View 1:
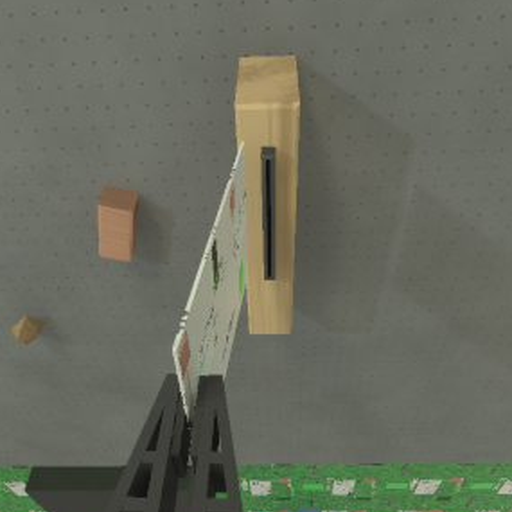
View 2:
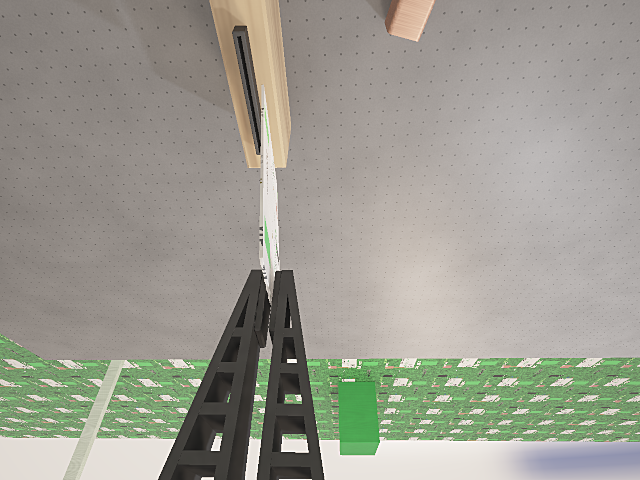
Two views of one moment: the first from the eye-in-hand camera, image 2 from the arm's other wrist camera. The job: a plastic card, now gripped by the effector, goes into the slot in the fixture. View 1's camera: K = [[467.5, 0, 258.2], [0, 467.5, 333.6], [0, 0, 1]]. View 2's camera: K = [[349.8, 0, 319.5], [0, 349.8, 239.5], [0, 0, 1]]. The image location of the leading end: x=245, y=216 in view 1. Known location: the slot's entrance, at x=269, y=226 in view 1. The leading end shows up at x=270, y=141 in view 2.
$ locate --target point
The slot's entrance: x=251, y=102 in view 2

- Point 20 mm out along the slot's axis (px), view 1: x=268, y=259
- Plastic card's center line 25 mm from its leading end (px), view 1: x=233, y=260
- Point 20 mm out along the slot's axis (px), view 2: x=244, y=126
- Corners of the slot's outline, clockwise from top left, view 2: x=237, y=38, x=241, y=38, x=261, y=151, x=258, y=151
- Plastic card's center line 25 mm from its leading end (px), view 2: x=270, y=177
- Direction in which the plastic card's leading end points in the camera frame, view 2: [-0.10, -0.78, 0.62]
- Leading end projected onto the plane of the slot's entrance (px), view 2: x=272, y=127
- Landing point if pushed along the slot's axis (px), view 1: x=246, y=197
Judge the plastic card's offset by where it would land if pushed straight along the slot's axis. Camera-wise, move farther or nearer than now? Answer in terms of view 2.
Nearer
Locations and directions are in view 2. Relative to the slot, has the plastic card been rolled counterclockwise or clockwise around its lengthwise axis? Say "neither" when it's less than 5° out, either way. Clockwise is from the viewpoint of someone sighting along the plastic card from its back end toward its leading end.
neither
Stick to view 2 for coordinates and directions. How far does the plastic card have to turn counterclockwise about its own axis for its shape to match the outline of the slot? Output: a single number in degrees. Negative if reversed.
+1
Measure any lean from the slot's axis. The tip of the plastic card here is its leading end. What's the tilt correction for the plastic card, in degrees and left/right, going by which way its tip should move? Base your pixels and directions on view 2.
7° right
